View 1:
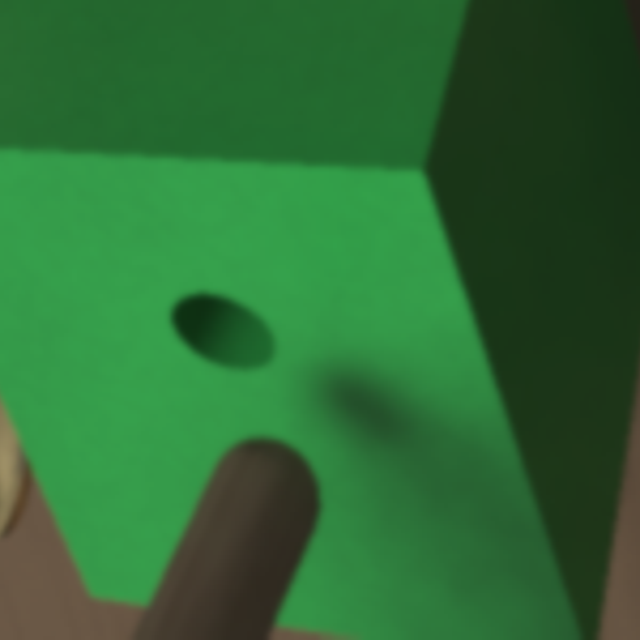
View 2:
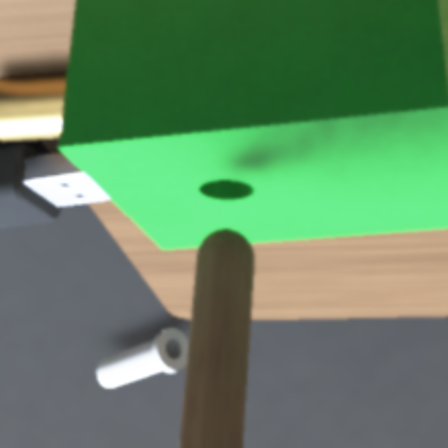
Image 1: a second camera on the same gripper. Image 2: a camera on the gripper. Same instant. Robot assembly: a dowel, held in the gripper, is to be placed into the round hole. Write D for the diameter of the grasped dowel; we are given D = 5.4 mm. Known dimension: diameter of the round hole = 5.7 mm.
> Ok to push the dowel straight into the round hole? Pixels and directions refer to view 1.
No. Swing the dowel's tail end 7° right and 3° to the far side, pivoting on its tip. Move the dowel 4.6 mm left and 0.6 mm to the far side. Then slide it straight in.
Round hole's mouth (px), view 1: [222, 331]
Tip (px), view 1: [284, 455]
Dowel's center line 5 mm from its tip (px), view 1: [246, 537]
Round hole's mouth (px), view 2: [226, 190]
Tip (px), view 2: [228, 229]
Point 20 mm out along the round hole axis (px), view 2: [222, 409]
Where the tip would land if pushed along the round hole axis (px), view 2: [228, 172]
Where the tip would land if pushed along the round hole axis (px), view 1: [311, 360]
